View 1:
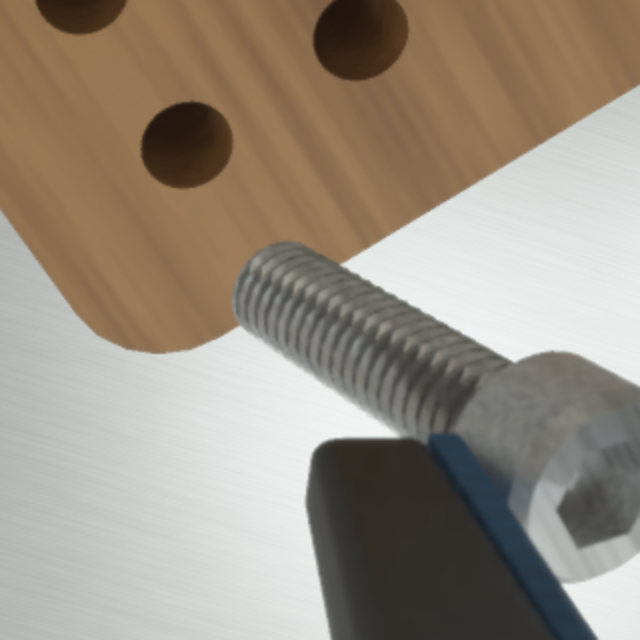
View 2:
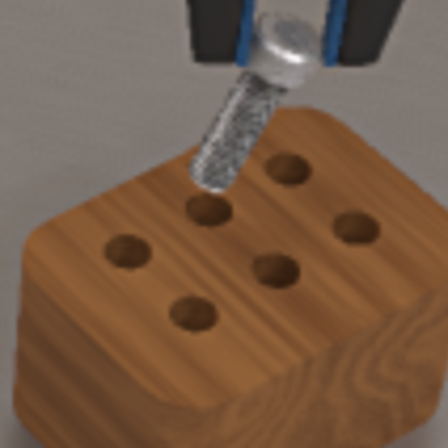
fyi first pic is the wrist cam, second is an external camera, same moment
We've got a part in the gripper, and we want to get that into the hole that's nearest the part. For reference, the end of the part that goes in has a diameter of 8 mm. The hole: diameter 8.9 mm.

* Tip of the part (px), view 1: (274, 288)
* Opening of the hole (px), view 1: (186, 145)
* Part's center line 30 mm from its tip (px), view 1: (571, 471)
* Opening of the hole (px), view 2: (194, 313)
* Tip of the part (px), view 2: (209, 176)
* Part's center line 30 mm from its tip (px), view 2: (285, 46)
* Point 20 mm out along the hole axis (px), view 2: (204, 235)
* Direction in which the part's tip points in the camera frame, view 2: [-0.30, 0.66, 0.69]
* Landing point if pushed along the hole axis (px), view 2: (191, 312)
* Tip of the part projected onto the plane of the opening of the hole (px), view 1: (182, 141)

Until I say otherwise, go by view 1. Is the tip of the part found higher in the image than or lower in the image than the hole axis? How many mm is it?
0 mm

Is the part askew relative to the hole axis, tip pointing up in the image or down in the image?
Down

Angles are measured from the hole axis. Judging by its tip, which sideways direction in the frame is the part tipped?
Left

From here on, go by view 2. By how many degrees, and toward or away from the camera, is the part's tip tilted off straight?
6 degrees, toward the camera.

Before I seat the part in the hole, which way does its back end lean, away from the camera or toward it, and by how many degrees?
Away from the camera, by 6 degrees.
